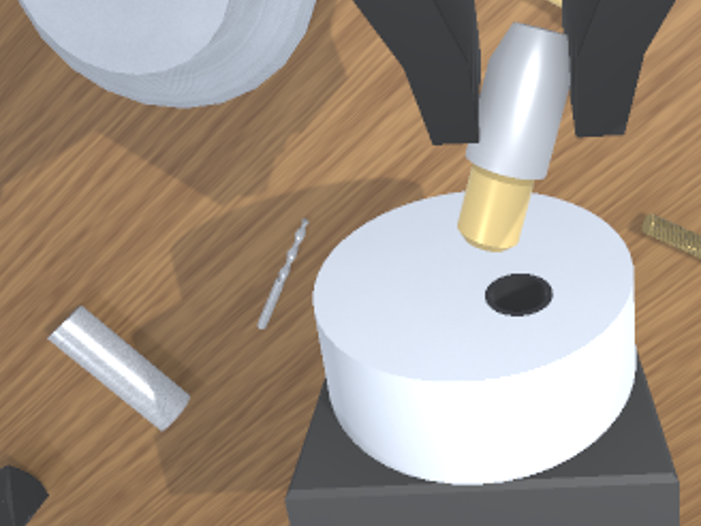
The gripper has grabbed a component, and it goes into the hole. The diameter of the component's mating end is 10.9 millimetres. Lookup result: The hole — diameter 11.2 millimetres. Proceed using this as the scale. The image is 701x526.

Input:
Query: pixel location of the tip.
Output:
(485,241)
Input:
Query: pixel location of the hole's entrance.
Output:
(518,293)
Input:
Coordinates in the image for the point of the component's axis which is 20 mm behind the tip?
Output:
(514,130)
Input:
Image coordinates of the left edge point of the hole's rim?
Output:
(490,296)
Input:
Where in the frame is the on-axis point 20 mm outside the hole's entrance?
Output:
(511,204)
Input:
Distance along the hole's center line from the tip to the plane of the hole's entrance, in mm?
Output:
21 mm
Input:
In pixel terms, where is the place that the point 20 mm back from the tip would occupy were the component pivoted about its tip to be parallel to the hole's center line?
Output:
(475,132)
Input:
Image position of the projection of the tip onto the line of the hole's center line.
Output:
(511,200)
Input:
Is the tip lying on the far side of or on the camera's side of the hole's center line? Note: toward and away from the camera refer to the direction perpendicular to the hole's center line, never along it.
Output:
Camera's side
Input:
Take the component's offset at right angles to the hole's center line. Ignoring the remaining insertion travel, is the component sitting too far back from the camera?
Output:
No.
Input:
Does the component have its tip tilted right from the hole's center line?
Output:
No
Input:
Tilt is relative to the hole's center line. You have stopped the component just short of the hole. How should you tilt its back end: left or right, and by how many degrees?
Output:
Left, 19°
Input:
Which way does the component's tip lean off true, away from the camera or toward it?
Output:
Toward
